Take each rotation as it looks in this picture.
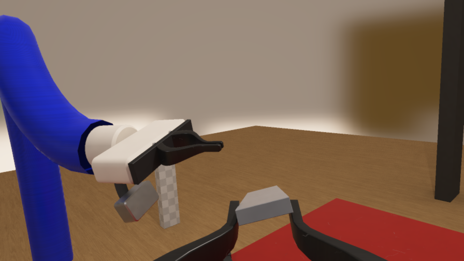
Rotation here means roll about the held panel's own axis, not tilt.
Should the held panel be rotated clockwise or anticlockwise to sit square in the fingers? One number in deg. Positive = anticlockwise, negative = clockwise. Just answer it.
-13

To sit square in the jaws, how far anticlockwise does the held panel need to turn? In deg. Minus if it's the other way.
-13
